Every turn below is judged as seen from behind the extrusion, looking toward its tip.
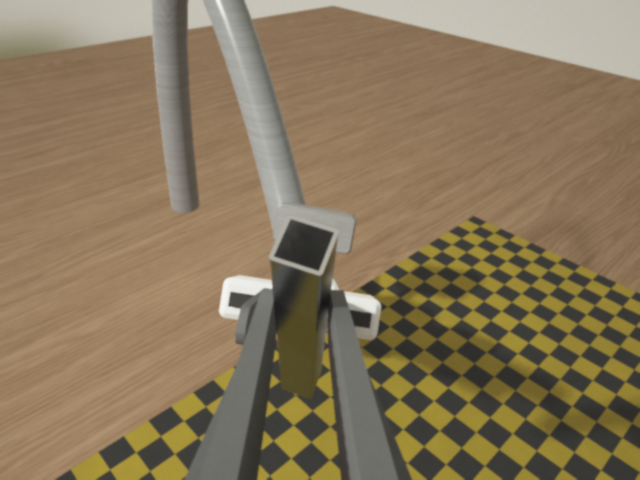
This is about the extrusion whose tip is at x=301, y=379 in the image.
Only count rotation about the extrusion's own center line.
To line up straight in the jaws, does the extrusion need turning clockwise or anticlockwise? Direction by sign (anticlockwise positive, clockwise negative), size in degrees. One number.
19

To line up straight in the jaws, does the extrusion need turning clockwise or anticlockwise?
Anticlockwise
